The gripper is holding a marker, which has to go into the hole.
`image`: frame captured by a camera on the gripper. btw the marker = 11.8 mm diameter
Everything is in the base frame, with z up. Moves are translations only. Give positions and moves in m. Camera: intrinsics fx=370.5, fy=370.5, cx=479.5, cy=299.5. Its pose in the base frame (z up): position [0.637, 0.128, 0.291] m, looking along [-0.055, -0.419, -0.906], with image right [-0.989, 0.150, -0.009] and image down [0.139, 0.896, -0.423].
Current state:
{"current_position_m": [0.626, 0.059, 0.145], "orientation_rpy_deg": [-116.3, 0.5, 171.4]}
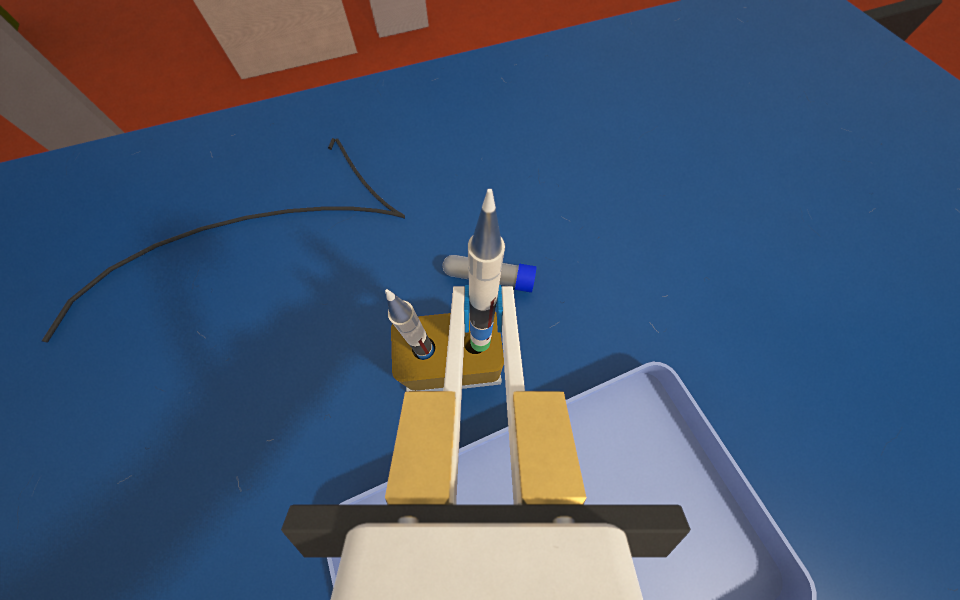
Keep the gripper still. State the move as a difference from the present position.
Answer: [0.000, 0.000, 0.000]
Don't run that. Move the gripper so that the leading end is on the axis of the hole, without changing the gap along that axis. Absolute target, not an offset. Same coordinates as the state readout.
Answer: [0.629, 0.054, 0.145]
